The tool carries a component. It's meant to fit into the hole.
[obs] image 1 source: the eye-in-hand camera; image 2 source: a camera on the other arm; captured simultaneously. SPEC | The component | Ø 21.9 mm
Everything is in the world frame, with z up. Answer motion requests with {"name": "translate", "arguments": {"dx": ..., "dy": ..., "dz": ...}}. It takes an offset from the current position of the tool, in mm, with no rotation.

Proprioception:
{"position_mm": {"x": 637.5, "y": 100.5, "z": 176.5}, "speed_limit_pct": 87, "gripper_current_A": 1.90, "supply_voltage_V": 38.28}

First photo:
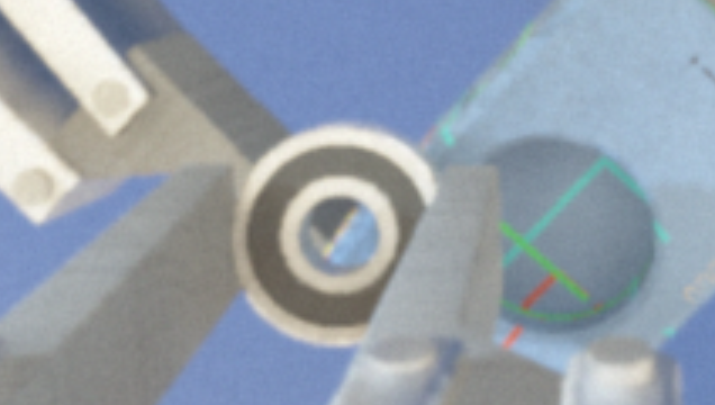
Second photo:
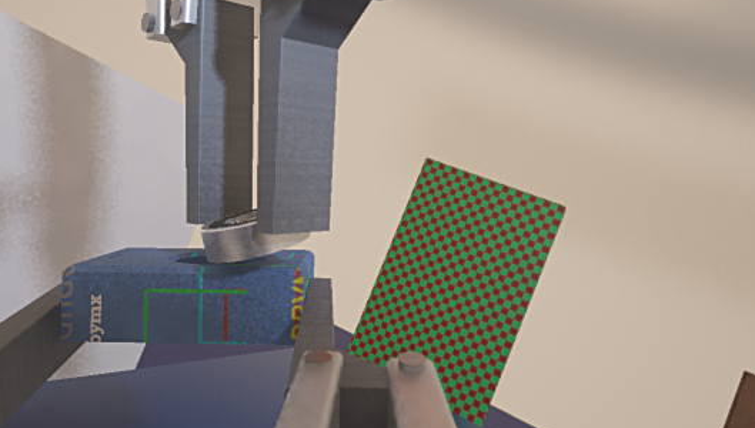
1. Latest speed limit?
87%
